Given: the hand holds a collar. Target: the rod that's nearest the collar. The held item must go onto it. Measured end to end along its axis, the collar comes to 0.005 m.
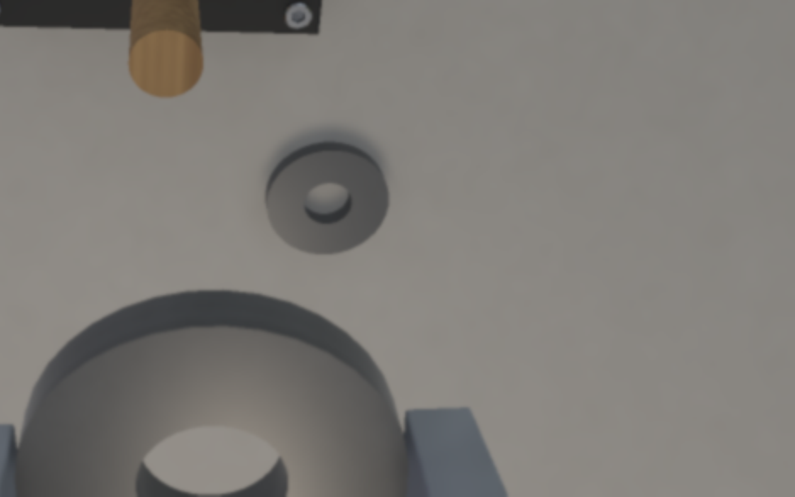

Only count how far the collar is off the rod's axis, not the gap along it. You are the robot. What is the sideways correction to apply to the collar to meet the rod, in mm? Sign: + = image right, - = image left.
-3.4 mm
